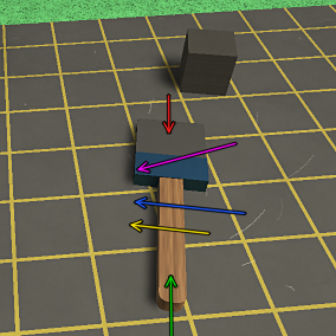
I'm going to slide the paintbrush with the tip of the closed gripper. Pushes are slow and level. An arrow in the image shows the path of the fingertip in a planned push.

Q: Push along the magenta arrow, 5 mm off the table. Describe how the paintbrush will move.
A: It slides, and turns counterclockwise by about 30° (seen from above).
